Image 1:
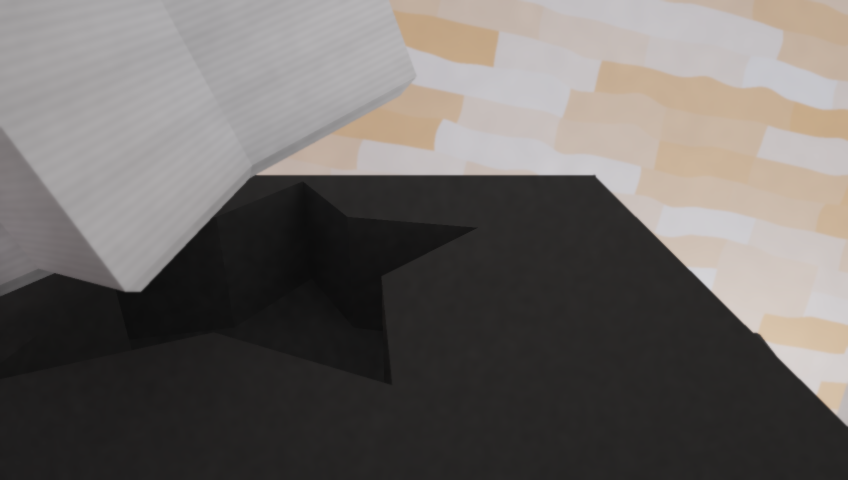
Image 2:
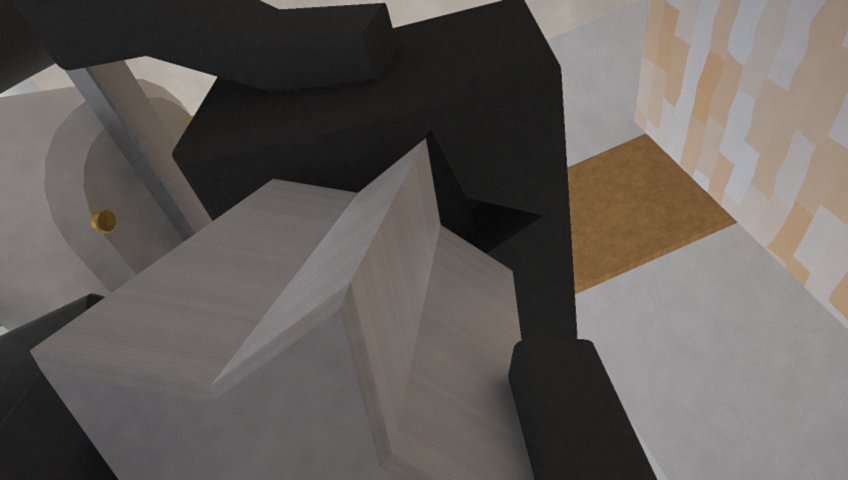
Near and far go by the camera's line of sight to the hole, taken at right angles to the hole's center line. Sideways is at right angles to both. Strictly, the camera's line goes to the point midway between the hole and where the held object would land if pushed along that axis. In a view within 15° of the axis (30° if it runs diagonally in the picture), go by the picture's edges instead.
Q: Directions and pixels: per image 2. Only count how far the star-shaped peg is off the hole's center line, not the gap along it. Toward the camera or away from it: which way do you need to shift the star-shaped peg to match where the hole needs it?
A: Away
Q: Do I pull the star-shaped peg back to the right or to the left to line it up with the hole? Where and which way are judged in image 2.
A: right
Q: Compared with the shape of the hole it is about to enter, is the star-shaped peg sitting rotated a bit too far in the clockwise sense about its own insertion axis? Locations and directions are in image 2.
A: Yes
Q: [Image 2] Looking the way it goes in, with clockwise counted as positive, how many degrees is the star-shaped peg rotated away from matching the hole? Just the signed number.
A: +15
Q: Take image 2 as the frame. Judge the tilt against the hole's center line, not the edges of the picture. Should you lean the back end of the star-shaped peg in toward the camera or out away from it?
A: away
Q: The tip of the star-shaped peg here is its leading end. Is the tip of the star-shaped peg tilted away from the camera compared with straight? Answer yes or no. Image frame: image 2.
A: yes
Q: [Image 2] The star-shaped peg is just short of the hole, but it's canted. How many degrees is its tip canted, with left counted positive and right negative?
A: -8°
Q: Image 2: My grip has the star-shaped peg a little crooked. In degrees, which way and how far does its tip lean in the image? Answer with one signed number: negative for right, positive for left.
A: -8°
